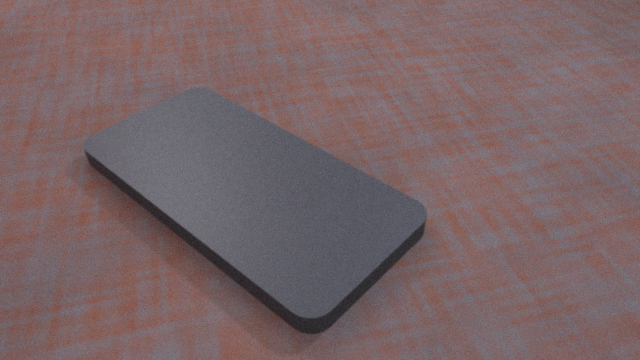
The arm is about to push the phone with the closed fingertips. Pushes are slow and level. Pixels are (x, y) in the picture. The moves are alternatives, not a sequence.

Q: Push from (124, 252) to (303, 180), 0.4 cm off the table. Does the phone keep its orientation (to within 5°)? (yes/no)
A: no

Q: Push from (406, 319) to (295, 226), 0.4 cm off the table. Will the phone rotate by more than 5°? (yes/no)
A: no

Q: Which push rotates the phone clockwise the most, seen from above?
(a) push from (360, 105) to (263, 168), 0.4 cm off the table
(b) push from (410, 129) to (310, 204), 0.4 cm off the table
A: (b)

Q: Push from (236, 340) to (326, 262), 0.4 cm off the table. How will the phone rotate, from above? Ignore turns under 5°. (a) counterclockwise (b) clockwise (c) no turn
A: a

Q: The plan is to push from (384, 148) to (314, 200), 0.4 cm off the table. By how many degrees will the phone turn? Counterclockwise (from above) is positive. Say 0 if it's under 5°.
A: -16

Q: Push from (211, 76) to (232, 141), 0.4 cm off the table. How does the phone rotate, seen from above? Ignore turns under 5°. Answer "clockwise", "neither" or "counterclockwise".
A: counterclockwise

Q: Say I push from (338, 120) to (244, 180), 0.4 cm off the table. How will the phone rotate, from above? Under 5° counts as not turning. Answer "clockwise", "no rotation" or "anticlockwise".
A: no rotation

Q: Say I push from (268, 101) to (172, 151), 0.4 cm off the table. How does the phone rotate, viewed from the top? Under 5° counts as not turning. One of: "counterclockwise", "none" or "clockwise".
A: counterclockwise
